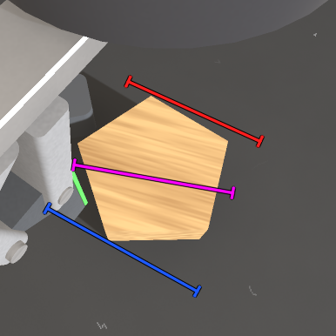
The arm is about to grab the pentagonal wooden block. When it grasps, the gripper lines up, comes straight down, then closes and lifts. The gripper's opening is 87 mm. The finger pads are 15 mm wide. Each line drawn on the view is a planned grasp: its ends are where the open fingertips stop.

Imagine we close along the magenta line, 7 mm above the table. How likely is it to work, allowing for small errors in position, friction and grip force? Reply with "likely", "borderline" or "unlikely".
likely
